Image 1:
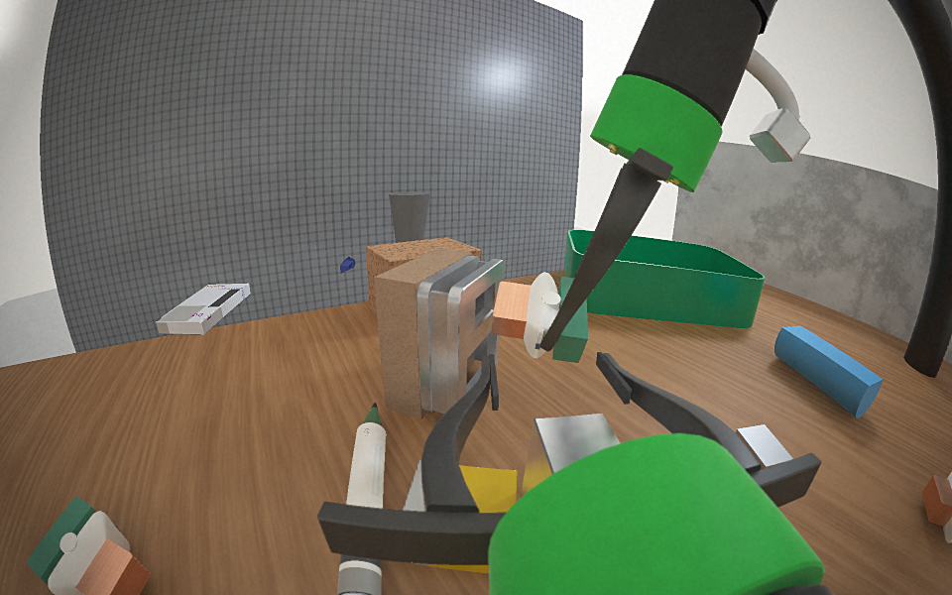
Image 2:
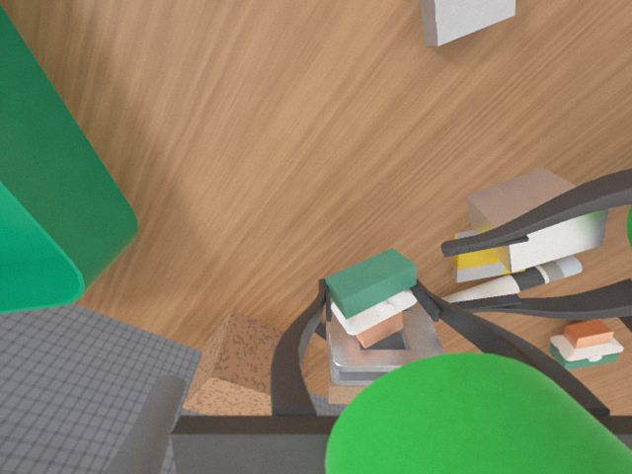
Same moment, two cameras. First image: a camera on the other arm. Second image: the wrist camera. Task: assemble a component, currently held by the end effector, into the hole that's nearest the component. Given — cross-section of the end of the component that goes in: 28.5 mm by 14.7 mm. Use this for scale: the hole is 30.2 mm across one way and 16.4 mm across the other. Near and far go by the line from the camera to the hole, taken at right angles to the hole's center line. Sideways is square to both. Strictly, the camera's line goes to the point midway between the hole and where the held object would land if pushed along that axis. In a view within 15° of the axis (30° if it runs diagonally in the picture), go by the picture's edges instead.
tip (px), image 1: [495, 306]
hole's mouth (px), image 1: [485, 305]
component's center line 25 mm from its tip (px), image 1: [539, 313]
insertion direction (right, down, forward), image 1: [-0.93, -0.16, 0.33]
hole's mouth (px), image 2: [382, 337]
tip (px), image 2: [377, 330]
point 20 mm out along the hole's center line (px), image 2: [387, 317]
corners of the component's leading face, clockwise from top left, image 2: [354, 332], [388, 314], [401, 328], [365, 348]
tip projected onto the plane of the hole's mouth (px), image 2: [376, 335]
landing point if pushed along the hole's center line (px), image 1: [487, 305]
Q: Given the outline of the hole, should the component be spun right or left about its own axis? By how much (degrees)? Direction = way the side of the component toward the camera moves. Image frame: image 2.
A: 23° left
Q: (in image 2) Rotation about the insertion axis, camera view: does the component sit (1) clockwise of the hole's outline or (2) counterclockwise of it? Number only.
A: 2
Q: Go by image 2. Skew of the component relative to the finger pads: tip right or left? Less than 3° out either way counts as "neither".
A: right
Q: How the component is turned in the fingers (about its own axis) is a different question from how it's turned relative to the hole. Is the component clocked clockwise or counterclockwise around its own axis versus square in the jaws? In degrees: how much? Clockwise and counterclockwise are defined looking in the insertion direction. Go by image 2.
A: 23° counterclockwise
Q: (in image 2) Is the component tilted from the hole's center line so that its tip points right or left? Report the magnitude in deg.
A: 13° right
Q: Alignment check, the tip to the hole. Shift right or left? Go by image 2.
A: right
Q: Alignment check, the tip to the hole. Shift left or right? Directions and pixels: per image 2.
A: right
